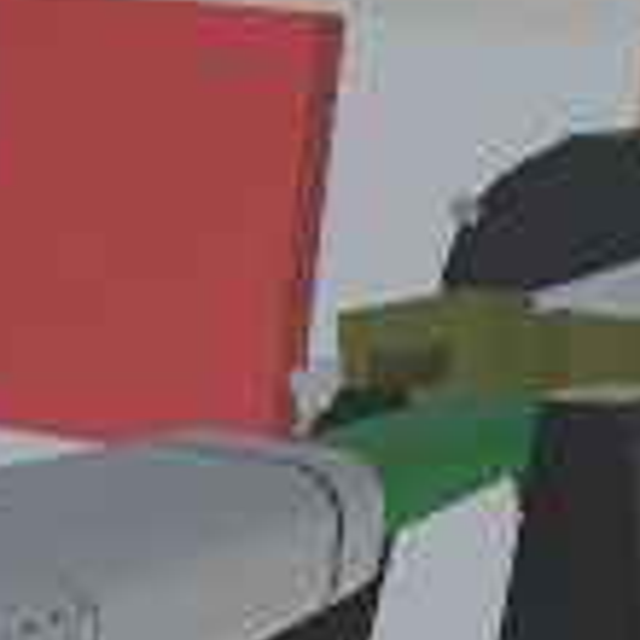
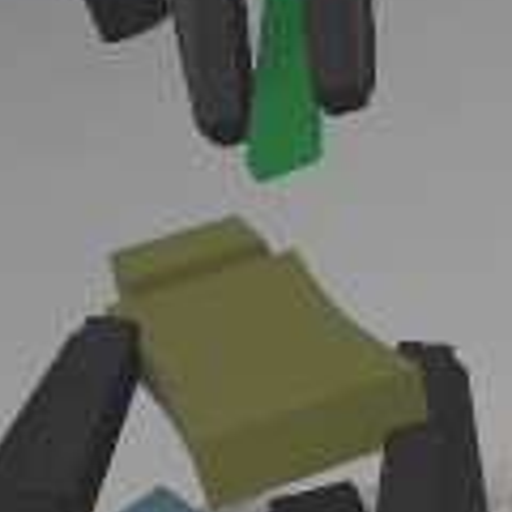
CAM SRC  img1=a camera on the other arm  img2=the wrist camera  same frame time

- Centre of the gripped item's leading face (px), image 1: (408, 363)
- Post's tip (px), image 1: (513, 422)
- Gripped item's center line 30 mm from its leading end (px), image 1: (586, 363)
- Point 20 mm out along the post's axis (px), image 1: (557, 405)
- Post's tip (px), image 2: (283, 157)
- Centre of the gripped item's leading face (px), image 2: (184, 277)
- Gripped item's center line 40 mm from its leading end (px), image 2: (303, 424)
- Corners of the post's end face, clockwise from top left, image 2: (242, 156), (310, 130), (324, 159), (257, 185)
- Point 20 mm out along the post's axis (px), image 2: (279, 238)
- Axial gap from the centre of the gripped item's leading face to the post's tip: 16.2 mm
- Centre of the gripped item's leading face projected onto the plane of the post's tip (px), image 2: (195, 210)
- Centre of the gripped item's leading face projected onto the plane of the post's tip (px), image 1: (360, 372)

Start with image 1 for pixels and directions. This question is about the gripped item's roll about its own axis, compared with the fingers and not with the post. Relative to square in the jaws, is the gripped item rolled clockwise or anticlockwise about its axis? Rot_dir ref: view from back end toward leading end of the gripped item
Anticlockwise

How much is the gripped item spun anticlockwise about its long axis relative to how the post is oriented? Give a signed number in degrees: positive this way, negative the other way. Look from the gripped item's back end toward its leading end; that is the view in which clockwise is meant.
-15

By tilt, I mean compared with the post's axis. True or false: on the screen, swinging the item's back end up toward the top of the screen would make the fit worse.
False

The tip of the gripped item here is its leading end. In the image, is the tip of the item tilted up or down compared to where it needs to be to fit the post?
up

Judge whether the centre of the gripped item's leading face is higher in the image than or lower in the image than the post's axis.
Higher

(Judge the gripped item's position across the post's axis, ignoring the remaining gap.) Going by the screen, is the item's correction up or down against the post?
The correction is down on the screen.

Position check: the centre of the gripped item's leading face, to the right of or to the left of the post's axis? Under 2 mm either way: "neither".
Left

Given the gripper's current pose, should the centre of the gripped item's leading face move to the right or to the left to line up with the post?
Right

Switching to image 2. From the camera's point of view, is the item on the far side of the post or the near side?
The far side

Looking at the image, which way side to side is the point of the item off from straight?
Left

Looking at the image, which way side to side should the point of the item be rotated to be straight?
Right
